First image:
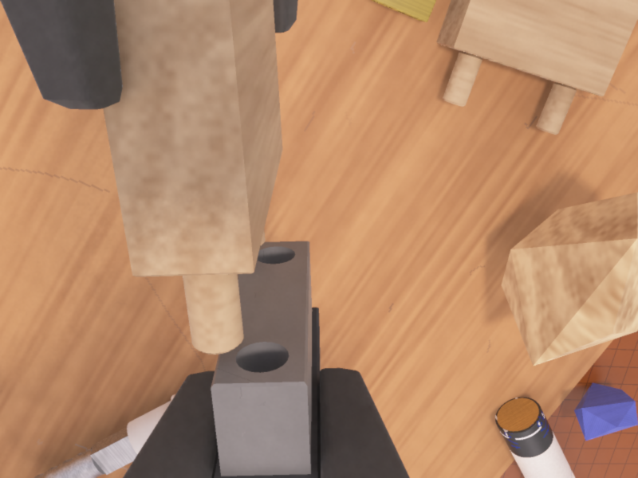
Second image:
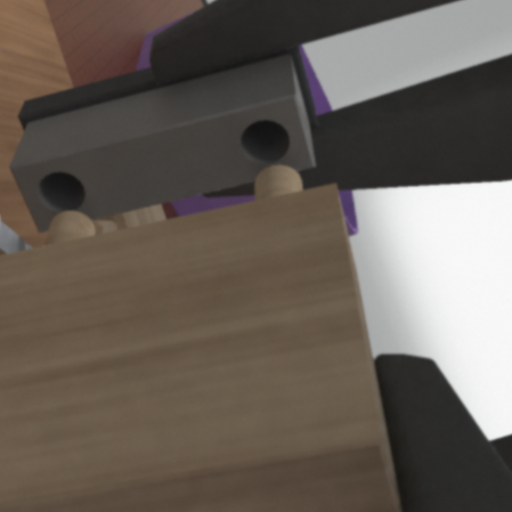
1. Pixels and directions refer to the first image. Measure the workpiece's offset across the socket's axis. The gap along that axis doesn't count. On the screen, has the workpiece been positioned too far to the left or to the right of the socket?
It has been positioned too far to the left.

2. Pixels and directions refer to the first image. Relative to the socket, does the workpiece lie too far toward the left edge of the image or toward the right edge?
It lies too far toward the left edge.

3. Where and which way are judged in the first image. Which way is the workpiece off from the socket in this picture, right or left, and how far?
Left, 5.8 mm

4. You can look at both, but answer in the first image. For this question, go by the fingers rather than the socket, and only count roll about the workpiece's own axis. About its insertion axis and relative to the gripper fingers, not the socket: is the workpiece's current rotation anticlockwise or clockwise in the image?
anticlockwise

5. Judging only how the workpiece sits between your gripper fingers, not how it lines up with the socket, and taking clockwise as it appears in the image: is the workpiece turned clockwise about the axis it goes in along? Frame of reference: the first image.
No
